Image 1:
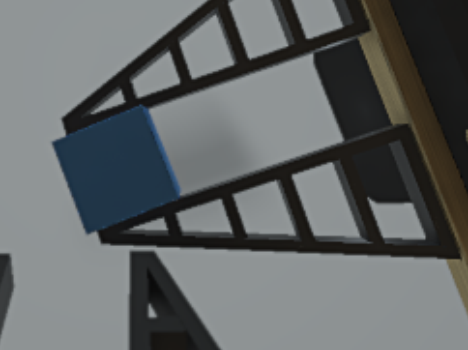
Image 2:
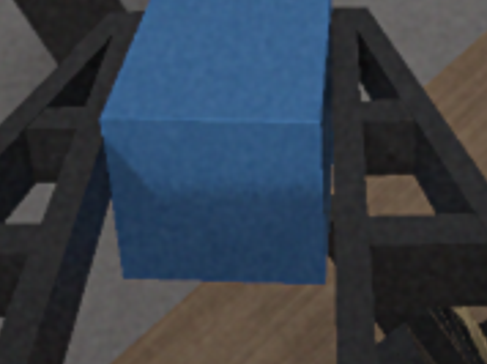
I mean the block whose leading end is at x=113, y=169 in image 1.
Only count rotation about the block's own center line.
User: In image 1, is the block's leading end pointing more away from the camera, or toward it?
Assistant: toward

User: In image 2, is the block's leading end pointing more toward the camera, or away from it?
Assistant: away

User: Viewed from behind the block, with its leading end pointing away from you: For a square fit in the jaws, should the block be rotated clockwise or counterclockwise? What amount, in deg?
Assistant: counterclockwise, 3°
